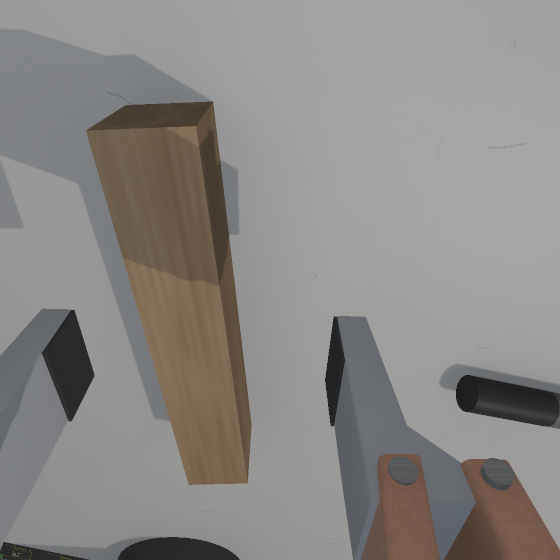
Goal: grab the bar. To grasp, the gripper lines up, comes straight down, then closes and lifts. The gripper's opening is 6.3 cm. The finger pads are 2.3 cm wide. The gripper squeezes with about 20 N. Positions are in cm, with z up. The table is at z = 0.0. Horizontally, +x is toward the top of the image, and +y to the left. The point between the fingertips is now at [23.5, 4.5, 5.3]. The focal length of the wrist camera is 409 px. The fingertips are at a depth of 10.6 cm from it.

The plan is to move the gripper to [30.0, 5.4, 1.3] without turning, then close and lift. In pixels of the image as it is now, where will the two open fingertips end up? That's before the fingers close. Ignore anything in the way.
[43, 42] and [293, 51]

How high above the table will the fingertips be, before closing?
1.3 cm

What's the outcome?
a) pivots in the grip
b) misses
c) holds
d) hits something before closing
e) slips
b
